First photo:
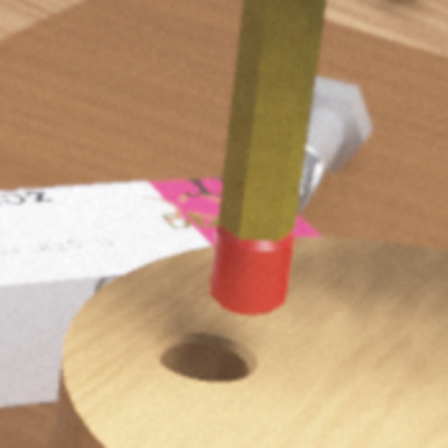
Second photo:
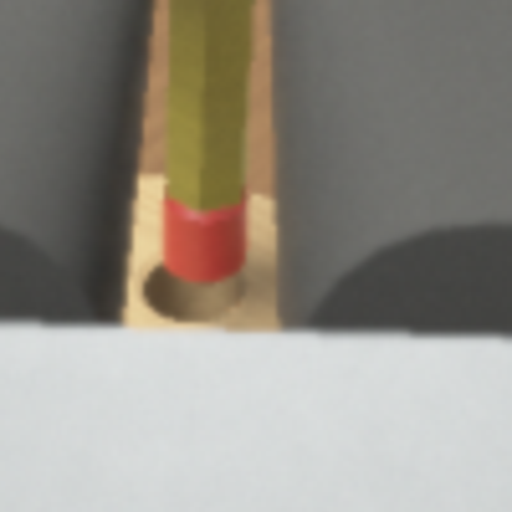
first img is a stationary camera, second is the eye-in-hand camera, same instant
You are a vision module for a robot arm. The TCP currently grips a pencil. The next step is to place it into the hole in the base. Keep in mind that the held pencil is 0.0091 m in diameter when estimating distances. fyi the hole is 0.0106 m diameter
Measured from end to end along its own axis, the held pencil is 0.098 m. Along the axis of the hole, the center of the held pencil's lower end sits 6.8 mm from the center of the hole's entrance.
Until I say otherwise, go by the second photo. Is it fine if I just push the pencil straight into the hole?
No. Swing the pencil's tail end 2.1 deg towards the camera, pivoting on its leading end. Shift the pencil 1.3 mm left and 4.2 mm away from the camera. Then push it straight in.
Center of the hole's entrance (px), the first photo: (205, 357)
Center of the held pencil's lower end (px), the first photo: (246, 301)
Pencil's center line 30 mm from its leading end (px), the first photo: (277, 57)
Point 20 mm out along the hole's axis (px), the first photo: (230, 200)
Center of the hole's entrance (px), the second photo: (191, 282)
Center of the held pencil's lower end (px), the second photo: (203, 261)
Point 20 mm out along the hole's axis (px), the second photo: (196, 135)
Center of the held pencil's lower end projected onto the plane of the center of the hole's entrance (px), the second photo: (201, 309)
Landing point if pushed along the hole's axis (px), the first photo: (238, 353)
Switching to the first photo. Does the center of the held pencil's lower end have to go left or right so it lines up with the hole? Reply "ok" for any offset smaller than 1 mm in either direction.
Left
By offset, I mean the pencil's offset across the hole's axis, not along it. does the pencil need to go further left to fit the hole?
yes
